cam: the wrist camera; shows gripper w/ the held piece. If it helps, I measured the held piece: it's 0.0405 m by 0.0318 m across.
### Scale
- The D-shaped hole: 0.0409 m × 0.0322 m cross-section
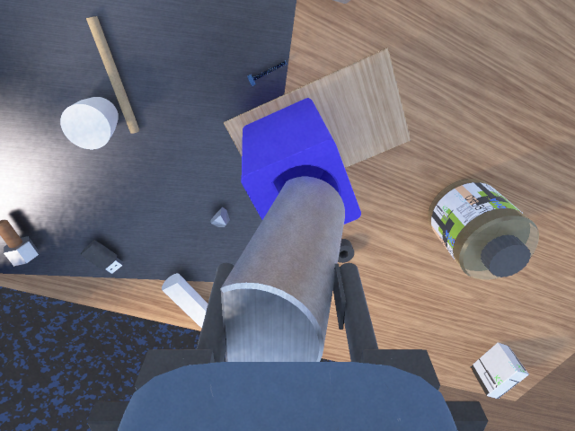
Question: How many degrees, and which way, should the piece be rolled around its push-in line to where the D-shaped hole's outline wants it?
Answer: 24° counterclockwise.

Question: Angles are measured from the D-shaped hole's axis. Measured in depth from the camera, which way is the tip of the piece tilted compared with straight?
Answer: Away from the camera

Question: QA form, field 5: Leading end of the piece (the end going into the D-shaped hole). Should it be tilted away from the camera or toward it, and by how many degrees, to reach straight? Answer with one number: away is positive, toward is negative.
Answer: -11°

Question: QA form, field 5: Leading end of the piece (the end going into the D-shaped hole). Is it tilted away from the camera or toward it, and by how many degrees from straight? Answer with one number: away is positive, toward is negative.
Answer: 11°

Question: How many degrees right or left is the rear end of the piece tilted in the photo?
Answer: 15° left.

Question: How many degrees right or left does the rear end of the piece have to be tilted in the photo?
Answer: 15° right.
